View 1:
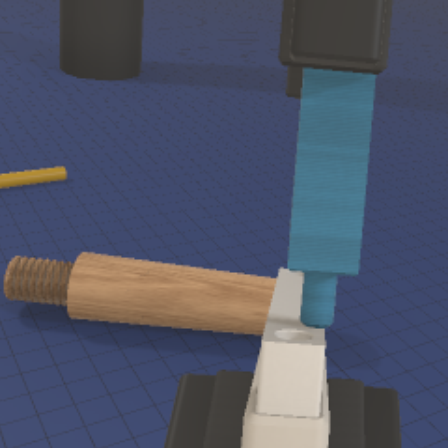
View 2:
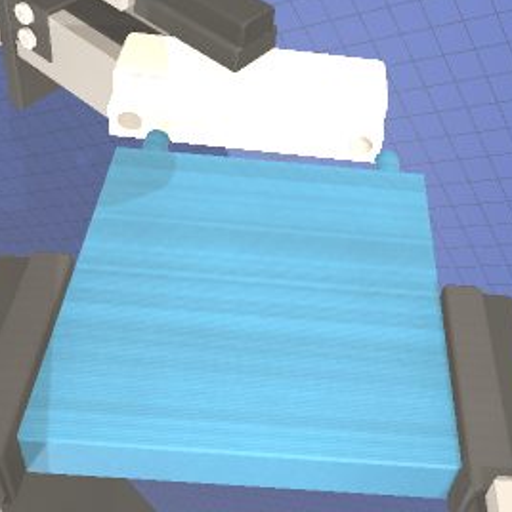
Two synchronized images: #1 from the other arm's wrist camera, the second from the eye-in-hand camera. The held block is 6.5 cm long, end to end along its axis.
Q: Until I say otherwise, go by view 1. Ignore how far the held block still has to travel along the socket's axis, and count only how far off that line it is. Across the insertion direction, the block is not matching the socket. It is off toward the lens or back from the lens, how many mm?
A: Back from the lens, 5.9 mm.

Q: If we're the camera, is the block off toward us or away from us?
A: away from us

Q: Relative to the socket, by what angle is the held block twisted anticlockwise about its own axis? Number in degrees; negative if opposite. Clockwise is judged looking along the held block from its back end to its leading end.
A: 1

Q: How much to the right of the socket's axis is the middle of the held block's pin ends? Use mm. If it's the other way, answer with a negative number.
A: 2.5
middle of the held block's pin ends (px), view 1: (312, 291)
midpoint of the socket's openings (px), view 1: (297, 298)
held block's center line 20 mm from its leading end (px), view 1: (321, 181)
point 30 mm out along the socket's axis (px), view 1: (312, 124)
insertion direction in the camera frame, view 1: [-0.09, 1.00, 0.02]
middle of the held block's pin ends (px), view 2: (273, 146)
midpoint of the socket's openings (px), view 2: (246, 134)
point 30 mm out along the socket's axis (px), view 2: (229, 252)
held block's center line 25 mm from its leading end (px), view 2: (263, 242)
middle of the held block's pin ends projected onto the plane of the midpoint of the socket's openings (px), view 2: (273, 146)
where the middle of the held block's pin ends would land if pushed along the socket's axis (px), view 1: (312, 292)

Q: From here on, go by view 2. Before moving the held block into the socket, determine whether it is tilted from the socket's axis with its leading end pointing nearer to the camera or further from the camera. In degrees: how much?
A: 0 deg

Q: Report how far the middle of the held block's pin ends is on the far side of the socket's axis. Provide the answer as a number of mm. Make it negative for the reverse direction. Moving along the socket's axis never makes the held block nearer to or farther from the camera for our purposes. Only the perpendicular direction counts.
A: 2.5
